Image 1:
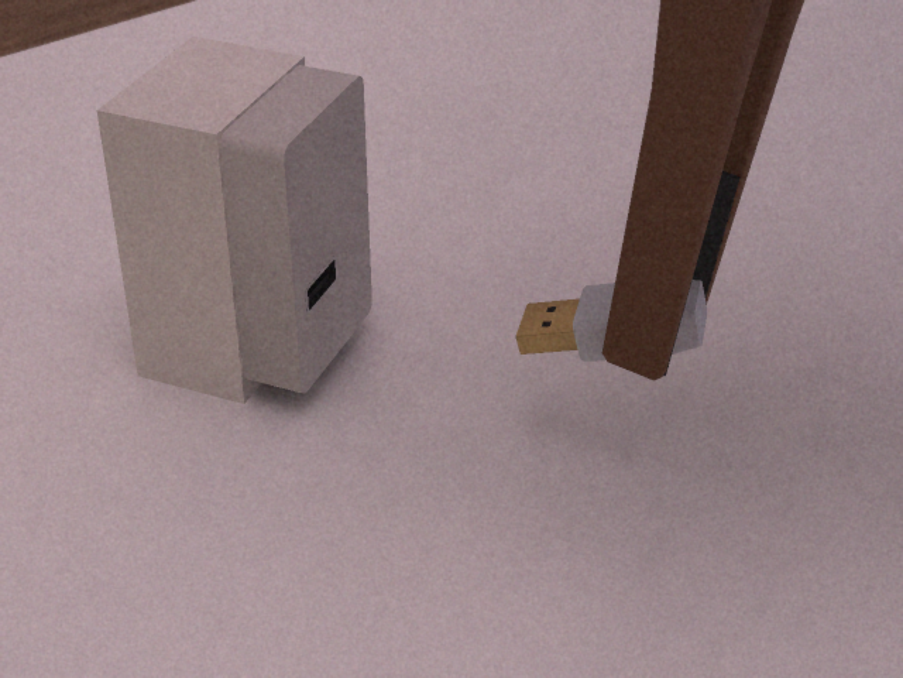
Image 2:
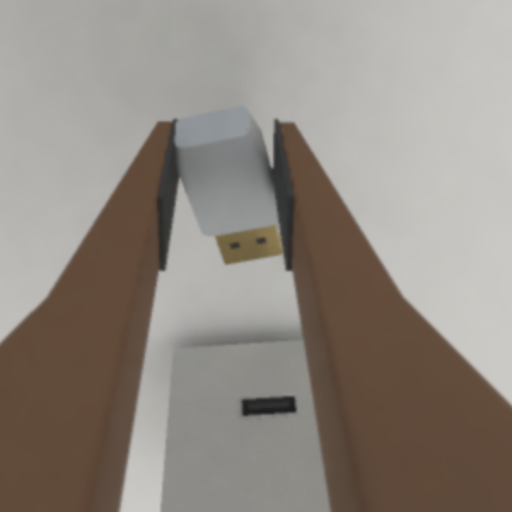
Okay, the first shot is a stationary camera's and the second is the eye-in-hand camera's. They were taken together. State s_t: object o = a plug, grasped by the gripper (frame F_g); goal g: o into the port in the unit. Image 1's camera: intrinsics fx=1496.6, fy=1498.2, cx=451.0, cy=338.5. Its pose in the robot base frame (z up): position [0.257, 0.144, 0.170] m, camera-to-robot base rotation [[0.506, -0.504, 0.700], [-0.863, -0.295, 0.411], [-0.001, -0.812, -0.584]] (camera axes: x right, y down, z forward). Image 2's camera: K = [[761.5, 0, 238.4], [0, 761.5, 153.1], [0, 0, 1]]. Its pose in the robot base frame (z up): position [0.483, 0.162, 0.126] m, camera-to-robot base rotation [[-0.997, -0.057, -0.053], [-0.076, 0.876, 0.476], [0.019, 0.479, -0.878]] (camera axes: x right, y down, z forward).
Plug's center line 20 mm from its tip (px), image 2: (231, 185)
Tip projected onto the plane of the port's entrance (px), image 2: (264, 405)
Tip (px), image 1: (523, 328)
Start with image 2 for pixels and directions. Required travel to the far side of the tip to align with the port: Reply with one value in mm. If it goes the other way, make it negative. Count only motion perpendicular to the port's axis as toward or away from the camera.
-0.2
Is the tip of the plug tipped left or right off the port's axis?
Right
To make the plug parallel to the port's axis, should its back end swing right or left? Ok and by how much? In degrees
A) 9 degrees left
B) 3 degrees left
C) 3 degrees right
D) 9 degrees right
D
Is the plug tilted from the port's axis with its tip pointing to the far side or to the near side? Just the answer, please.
Far side
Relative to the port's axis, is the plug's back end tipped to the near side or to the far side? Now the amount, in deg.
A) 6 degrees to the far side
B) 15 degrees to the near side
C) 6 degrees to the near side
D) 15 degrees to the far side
B
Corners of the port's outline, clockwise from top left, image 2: (240, 399), (295, 395), (297, 412), (241, 416)
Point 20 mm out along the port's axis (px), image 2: (264, 340)
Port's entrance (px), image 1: (321, 284)
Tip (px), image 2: (253, 252)
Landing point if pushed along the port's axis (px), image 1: (323, 282)
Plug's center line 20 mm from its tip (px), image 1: (623, 320)
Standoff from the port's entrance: 43.6 mm
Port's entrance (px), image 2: (268, 406)
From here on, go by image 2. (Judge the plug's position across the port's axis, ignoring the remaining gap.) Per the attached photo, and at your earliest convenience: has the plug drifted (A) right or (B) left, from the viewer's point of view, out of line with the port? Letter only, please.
B
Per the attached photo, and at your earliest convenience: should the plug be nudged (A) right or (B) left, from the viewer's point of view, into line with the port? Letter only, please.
A
